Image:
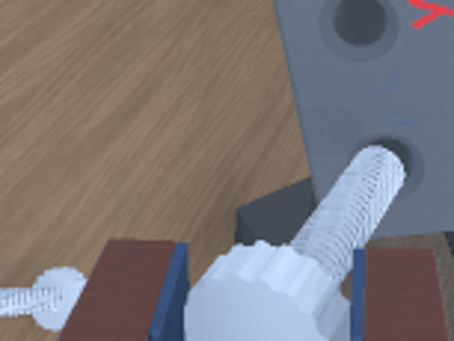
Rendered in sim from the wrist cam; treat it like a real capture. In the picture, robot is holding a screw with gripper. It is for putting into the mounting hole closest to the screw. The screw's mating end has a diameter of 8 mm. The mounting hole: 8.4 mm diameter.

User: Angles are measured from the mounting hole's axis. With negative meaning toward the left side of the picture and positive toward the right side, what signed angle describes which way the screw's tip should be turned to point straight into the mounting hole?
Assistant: -15°
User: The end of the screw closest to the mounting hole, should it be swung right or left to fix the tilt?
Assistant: It should be swung left.
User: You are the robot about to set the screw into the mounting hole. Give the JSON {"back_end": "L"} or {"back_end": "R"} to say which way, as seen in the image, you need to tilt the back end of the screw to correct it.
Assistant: {"back_end": "R"}
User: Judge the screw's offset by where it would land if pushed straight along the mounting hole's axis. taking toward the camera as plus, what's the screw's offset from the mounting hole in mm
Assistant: +6.5 mm
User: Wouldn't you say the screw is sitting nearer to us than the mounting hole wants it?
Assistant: Yes
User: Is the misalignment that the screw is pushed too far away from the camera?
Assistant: No
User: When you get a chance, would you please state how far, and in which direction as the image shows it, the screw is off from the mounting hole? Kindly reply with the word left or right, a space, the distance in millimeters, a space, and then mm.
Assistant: left 0.9 mm
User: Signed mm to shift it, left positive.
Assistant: -0.9 mm
